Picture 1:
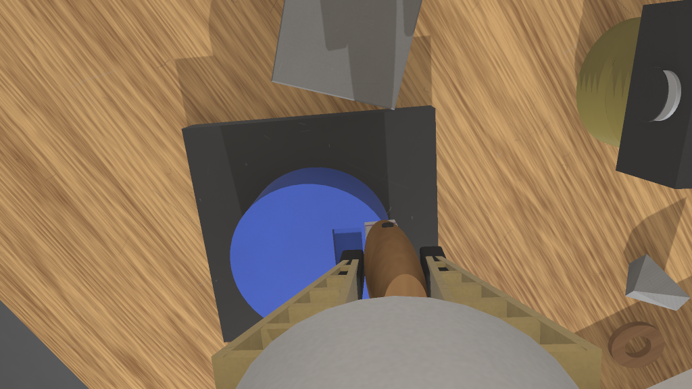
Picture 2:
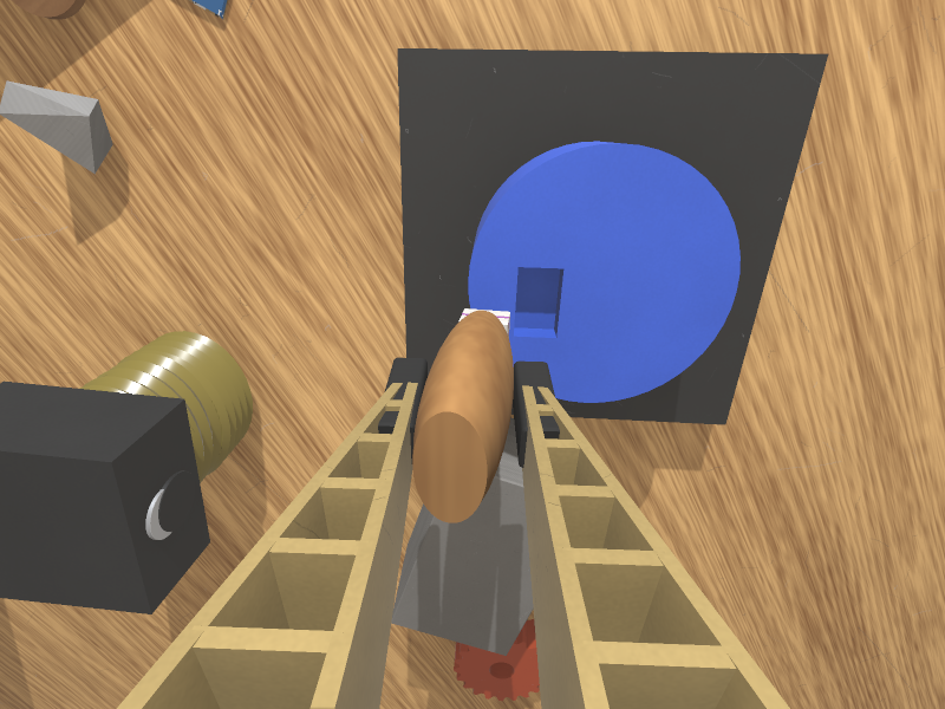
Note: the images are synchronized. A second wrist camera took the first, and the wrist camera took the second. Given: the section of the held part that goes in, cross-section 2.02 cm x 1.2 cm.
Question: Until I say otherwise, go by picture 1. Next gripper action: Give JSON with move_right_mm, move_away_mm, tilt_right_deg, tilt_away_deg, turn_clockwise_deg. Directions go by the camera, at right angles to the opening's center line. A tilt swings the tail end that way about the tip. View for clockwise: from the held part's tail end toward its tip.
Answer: {"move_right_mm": -13.6, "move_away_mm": 8.9, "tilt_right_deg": -6, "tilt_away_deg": 2, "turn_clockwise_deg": 0}

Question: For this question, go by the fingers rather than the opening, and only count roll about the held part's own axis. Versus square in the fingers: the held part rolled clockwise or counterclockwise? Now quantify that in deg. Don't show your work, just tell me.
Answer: 0 degrees
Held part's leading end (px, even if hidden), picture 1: (380, 243)
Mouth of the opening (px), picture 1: (348, 250)
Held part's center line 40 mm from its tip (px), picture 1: (397, 290)
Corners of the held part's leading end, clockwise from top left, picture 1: (365, 222), (393, 219), (395, 263), (368, 266)
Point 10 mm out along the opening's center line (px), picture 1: (347, 260)
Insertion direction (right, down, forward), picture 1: [0.05, -0.30, 0.95]
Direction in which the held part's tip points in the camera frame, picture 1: [-0.05, -0.26, 0.96]
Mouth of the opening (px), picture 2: (537, 303)
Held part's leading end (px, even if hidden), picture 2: (486, 343)
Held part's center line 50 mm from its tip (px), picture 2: (453, 457)
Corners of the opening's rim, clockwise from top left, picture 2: (518, 267), (563, 268), (556, 338), (513, 336)
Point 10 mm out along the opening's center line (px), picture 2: (540, 315)
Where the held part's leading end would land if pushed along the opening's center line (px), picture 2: (487, 326)
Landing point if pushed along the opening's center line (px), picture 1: (379, 231)

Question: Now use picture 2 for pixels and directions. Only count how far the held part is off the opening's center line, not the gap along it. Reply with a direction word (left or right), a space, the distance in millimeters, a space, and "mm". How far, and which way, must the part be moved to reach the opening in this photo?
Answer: right 15.2 mm

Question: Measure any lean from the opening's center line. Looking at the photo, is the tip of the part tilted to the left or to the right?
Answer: To the right.

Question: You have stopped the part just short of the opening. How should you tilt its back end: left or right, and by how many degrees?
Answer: Right, 6°
